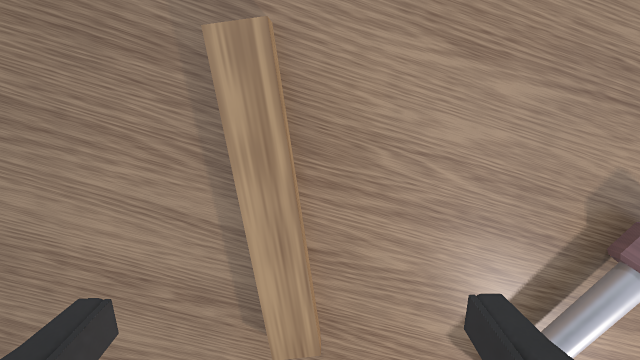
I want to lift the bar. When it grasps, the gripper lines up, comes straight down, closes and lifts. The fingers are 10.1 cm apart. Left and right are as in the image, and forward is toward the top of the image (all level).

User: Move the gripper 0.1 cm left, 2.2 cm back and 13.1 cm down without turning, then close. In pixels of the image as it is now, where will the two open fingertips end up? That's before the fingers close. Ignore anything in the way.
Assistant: (230, 212) and (377, 210)

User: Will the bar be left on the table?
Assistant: No

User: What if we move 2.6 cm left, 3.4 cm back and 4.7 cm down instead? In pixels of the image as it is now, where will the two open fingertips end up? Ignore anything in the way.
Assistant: (131, 308) and (353, 305)
